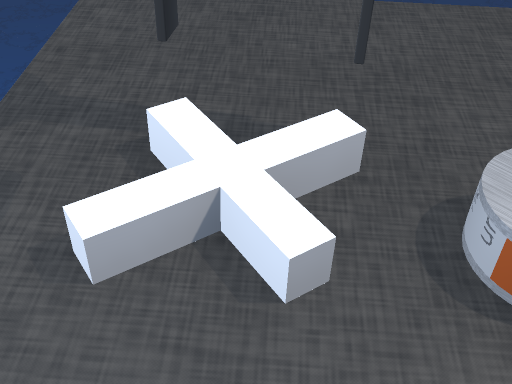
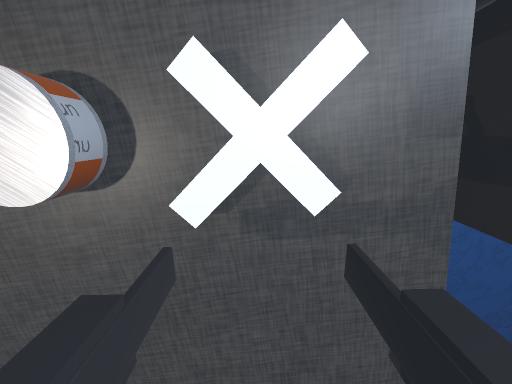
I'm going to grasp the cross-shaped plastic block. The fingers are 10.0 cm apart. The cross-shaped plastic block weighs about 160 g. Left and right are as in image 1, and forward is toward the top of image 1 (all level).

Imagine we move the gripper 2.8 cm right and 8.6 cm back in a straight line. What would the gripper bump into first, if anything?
Nothing
